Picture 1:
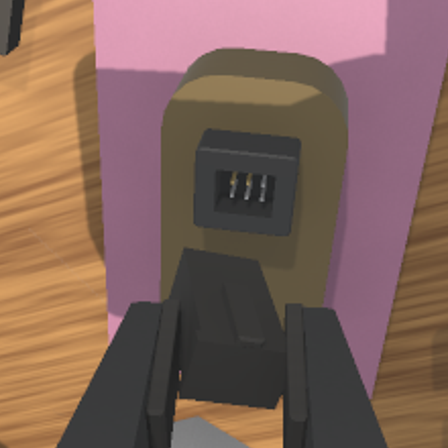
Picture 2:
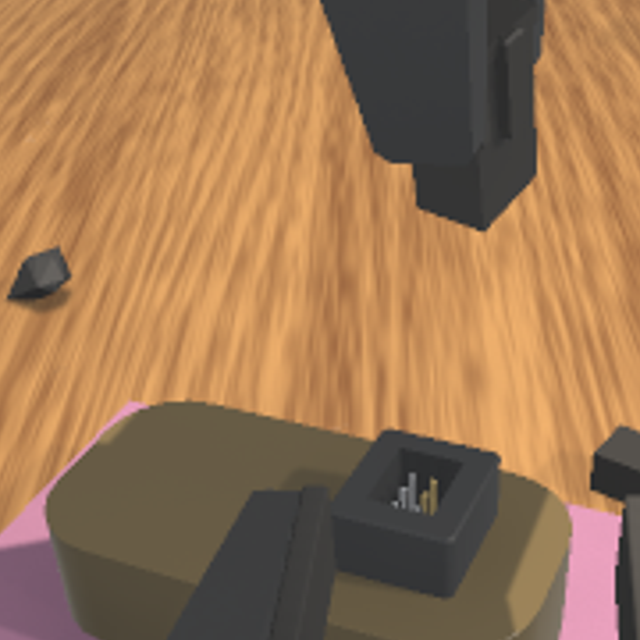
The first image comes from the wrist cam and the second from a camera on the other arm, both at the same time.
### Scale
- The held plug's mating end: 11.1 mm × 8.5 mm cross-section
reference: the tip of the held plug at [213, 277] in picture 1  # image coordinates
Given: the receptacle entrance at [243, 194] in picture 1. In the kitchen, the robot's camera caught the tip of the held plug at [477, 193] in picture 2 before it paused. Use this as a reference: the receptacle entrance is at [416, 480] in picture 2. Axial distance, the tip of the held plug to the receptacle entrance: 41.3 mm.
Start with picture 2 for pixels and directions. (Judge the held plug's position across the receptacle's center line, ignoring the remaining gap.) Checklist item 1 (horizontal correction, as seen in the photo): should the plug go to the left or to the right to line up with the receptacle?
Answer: Left
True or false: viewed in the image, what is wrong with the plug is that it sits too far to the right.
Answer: True
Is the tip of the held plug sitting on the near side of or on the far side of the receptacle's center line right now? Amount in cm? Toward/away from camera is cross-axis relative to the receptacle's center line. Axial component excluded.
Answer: near side, 0.2 cm
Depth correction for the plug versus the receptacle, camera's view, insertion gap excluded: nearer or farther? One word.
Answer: farther
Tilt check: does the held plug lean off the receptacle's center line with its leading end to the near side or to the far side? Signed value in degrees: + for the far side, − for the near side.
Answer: 16
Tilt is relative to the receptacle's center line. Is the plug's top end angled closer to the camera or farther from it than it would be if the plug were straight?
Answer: It's angled closer to the camera.
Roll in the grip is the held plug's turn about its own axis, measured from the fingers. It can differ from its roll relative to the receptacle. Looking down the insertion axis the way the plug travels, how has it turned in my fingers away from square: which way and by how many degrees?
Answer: Clockwise, 16 degrees
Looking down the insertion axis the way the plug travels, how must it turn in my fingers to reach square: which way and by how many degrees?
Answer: Counterclockwise, 16 degrees
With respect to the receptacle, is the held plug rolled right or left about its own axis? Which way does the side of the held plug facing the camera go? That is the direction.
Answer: left
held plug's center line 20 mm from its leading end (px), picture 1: [235, 366]
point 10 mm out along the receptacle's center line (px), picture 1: [237, 218]
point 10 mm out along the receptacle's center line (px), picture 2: [415, 416]
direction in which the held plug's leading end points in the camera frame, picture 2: [0.07, 0.58, 0.81]
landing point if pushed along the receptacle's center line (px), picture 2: [469, 491]
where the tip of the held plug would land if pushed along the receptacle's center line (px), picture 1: [245, 159]
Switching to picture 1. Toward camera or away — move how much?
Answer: 7 mm away from the camera.
